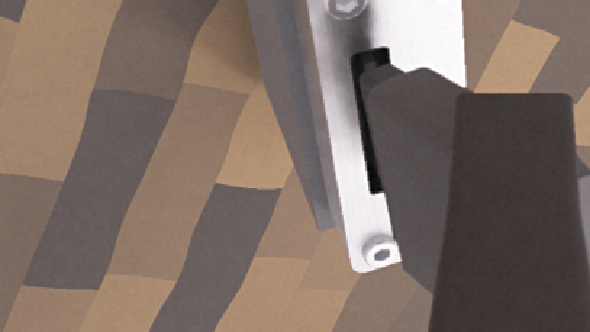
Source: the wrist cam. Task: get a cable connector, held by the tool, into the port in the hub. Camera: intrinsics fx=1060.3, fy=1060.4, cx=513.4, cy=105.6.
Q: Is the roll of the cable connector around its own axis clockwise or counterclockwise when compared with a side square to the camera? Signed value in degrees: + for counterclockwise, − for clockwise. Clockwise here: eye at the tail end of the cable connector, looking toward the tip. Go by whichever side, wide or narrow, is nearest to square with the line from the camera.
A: -36
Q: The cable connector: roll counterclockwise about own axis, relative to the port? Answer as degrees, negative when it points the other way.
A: -1
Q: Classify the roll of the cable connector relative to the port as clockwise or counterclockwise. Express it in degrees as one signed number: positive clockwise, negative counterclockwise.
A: +1
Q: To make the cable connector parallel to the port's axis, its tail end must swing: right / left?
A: Left
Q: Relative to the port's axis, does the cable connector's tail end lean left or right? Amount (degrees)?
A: 16 degrees right
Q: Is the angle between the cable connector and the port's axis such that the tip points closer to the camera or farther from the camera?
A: Farther
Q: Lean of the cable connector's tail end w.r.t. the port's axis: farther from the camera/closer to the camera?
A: Closer
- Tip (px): [393, 155]
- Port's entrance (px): [378, 124]
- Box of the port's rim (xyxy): [348, 44, 405, 197]
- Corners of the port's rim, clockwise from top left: [348, 54], [389, 44], [405, 186], [369, 197]
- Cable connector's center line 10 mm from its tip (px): [424, 177]
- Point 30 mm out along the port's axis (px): [438, 249]
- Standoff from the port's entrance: 8.0 mm
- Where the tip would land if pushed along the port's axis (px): [378, 124]
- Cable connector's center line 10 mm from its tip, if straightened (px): [412, 195]
